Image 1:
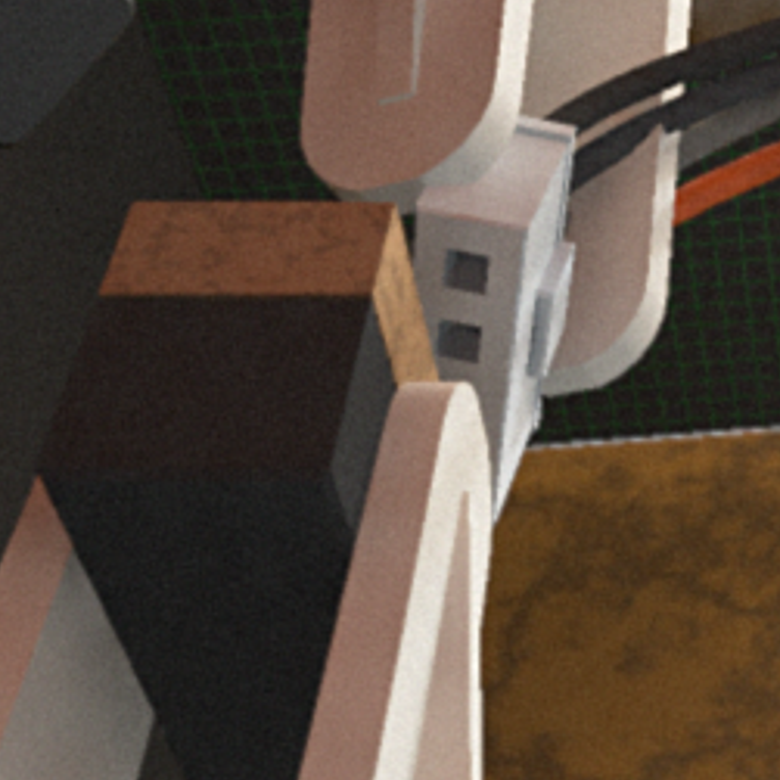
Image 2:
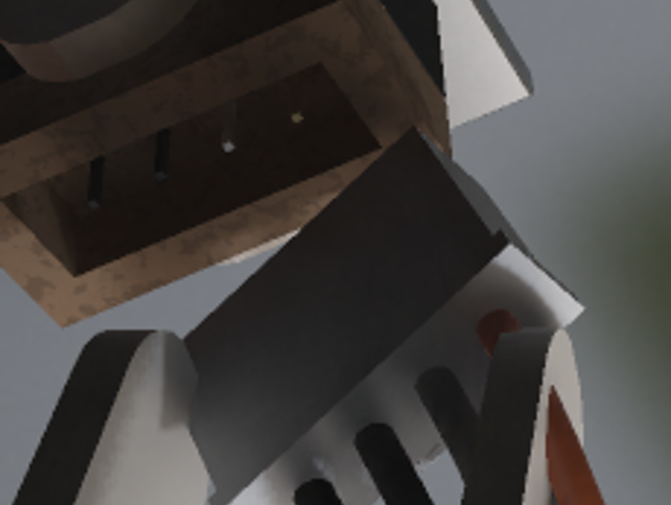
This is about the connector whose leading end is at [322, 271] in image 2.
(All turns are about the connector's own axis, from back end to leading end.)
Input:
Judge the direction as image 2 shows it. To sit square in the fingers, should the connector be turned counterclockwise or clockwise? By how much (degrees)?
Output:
Clockwise, 31.0°
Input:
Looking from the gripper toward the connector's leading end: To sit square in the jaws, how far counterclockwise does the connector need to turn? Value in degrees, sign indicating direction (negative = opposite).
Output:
-31.0
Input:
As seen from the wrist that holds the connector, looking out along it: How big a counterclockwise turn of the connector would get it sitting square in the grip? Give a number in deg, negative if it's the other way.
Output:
-31.0
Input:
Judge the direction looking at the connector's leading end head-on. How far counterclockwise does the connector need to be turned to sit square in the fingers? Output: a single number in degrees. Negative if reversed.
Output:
31.0
